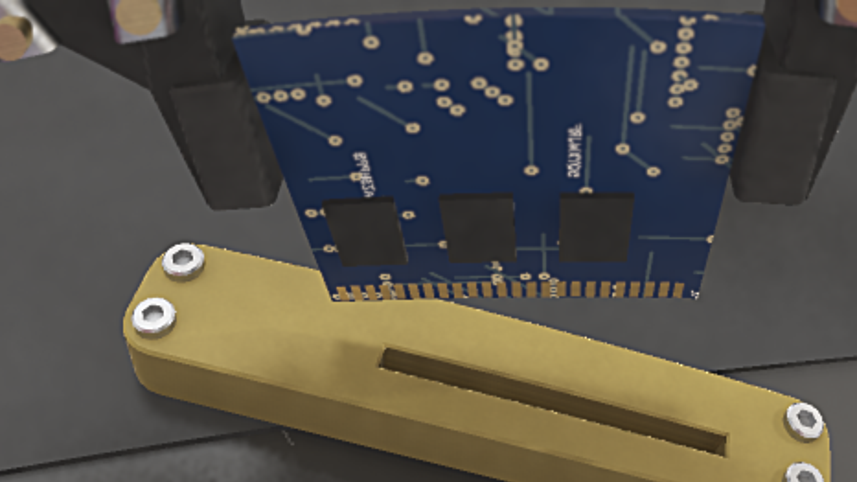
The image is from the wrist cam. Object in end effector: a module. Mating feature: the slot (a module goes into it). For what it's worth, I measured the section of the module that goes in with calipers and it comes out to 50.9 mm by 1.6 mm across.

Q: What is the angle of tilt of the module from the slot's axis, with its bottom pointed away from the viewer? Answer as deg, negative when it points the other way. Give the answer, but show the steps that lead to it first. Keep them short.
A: Bottom at (513, 293)
30 mm back along its center line: (503, 144)
If it were straight, that would be at (563, 127)
The difference has a component of 29.1 px toward the viewer
At about 5.49 px/mm, that's 29.1 / 5.49 = 5.3 mm
Its rear end leans asin(5.3 / 30) = 10° that way, so its bottom points away from the viewer
Final answer: 10
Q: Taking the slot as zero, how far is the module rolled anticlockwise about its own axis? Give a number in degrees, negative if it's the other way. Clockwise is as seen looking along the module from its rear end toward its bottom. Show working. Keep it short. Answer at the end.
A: Across its bottom, its midline runs from (337, 297) to (692, 294)
Matched to the slot, that would run from (343, 272) to (692, 320)
So it's rolled about 10° anticlockwise
Final answer: 10
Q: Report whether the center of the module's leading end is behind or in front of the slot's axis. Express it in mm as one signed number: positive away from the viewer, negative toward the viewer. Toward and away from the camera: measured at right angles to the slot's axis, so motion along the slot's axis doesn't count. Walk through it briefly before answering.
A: Bottom at (513, 293), slot at (558, 400)
Gap along the axis ≈ 12.6 mm
Pushed straight in, it lands at (497, 347)
Its miss has a component of 30.0 px away from the viewer
Scale that way ≈ 5.4 px/mm
Offset = 30.0 / 5.4 = 5.6 mm
Final answer: 5.6
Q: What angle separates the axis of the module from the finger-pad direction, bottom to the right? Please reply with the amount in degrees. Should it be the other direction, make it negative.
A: 0
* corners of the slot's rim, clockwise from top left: (385, 345), (727, 435), (726, 455), (378, 365)
